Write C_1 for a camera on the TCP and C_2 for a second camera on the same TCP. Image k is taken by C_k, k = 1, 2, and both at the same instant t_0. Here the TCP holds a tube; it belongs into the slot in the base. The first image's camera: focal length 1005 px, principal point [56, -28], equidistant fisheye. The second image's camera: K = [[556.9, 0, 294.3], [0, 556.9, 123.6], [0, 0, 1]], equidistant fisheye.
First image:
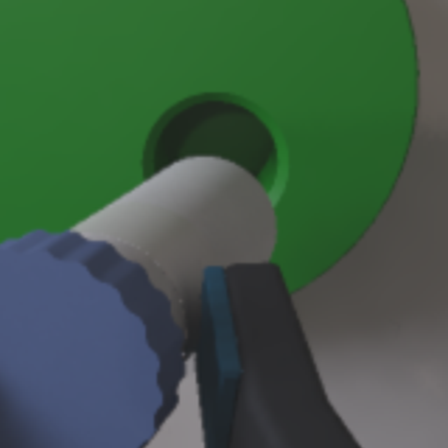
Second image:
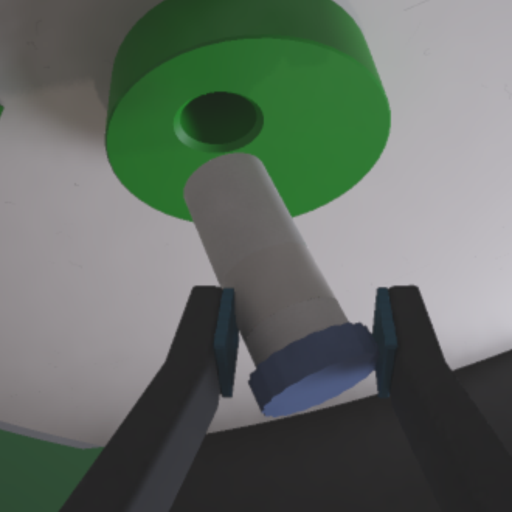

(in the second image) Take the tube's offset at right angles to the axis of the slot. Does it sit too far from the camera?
No.
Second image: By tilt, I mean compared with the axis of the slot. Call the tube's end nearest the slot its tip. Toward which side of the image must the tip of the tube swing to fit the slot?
Right
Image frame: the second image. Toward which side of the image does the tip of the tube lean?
Left
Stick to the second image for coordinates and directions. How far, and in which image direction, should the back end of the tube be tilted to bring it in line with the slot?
16° to the left
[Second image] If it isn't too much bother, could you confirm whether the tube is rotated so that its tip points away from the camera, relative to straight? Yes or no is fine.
Yes
